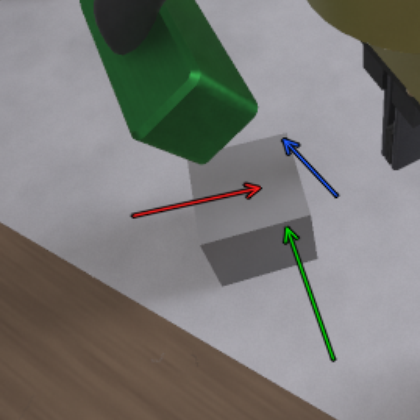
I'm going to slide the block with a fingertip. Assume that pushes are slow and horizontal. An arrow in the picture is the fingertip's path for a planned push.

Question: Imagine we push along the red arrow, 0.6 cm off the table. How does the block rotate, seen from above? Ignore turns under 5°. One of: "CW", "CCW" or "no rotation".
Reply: CW
